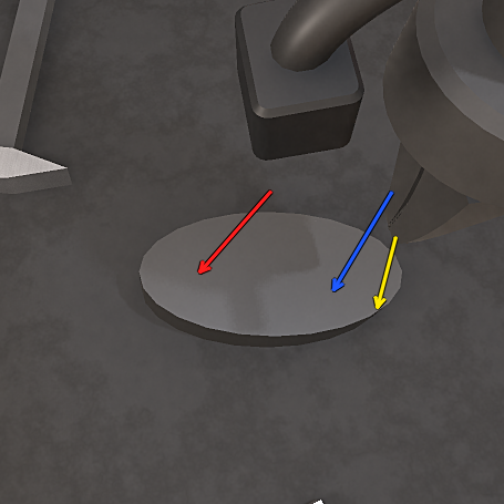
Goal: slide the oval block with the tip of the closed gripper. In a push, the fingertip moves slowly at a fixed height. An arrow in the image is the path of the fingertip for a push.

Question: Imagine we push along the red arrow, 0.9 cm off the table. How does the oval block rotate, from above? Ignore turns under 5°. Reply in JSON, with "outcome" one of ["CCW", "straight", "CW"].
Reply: {"outcome": "CCW"}
